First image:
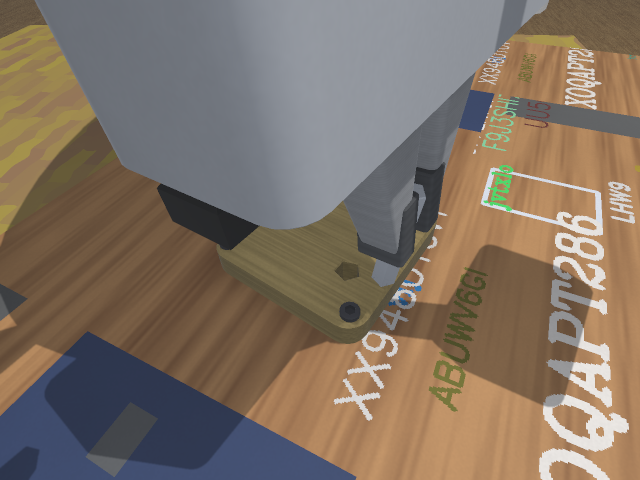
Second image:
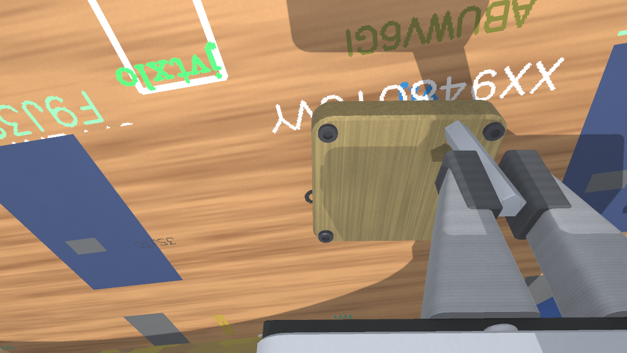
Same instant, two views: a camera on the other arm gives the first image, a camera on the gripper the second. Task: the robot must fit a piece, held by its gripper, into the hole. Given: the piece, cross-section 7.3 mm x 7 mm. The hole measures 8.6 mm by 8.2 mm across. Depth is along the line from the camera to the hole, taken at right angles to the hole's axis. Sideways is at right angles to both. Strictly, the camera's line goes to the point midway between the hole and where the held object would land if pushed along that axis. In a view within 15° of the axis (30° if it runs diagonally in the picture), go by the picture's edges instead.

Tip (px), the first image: [383, 277]
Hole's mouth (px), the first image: [347, 269]
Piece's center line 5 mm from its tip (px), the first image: [386, 268]
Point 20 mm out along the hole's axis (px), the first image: [349, 228]
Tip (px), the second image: [455, 130]
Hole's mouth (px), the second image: [442, 154]
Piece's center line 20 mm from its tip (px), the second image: [479, 165]
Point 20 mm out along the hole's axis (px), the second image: [460, 193]
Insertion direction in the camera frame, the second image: [0.00, -0.66, 0.75]
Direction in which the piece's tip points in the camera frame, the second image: [-0.01, -0.57, 0.82]
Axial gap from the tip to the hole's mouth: 4.6 mm
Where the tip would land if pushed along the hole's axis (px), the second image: [450, 122]
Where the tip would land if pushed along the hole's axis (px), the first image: [381, 286]

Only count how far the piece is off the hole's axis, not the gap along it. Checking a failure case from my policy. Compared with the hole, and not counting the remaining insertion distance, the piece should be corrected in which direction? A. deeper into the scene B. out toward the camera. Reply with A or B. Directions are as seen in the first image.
A

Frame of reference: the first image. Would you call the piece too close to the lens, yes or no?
Yes

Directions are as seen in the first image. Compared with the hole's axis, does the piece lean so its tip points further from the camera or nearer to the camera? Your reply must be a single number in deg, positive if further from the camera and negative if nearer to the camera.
3
